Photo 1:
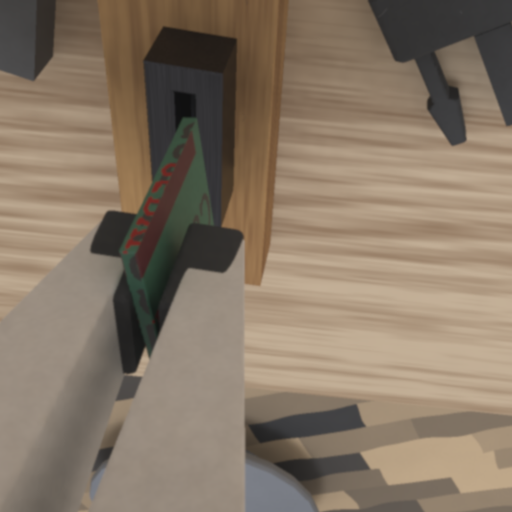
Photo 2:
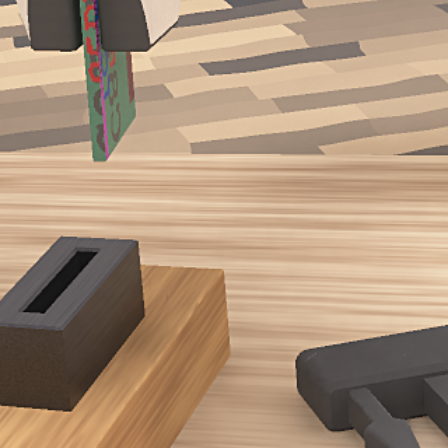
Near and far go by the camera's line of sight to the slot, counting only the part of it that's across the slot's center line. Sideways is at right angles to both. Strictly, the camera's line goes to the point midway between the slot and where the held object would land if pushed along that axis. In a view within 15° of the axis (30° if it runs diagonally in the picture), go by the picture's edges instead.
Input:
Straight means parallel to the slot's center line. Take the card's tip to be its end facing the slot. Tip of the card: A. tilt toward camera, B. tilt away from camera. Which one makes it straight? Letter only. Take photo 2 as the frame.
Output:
B
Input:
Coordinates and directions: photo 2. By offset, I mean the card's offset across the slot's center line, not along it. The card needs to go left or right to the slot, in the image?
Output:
Left
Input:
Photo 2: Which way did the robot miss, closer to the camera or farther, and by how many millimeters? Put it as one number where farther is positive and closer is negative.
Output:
+6.1 mm
